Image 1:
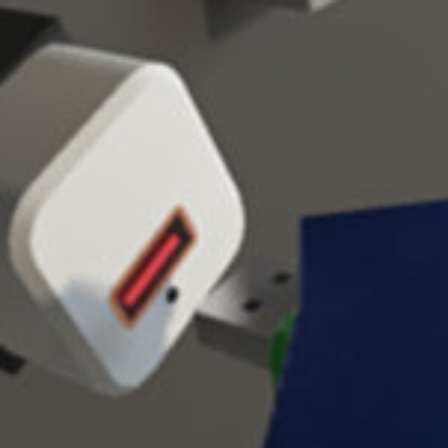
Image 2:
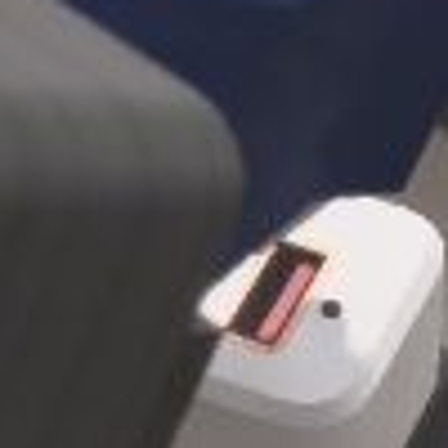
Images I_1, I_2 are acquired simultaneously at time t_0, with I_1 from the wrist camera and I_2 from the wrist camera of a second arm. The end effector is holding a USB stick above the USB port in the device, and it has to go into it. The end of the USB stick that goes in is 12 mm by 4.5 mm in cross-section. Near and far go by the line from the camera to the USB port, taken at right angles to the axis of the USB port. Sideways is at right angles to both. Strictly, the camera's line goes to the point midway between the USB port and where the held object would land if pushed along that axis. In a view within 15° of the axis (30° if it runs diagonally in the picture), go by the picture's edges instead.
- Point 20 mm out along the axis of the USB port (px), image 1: [292, 313]
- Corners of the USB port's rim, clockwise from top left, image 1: [178, 211], [193, 238], [130, 323], [112, 295]

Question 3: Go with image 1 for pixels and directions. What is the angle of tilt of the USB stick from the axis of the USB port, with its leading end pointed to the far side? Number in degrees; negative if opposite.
0
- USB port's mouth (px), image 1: [154, 266]
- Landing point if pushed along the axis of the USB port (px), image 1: [158, 270]
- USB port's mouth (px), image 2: [276, 292]
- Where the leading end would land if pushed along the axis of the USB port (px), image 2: [287, 295]
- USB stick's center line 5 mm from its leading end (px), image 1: [264, 307]
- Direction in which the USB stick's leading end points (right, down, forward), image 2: [-0.05, 0.66, 0.75]

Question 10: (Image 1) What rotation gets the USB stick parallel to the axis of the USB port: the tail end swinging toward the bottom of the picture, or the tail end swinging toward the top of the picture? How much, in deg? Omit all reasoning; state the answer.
0°

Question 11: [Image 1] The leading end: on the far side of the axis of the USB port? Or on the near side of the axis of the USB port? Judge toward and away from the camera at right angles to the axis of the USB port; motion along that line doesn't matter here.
Far side

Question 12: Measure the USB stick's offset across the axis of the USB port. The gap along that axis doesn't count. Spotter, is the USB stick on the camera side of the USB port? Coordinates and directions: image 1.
No
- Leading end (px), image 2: [287, 210]

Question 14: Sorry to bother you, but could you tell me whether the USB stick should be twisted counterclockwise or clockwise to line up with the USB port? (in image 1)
Counterclockwise

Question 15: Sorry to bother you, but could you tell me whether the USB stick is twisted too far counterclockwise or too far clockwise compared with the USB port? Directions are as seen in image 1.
Clockwise
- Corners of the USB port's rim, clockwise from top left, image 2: [279, 239], [329, 255], [273, 348], [222, 331]
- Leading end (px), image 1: [229, 295]

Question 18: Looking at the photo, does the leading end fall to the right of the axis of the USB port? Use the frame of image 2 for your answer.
Yes
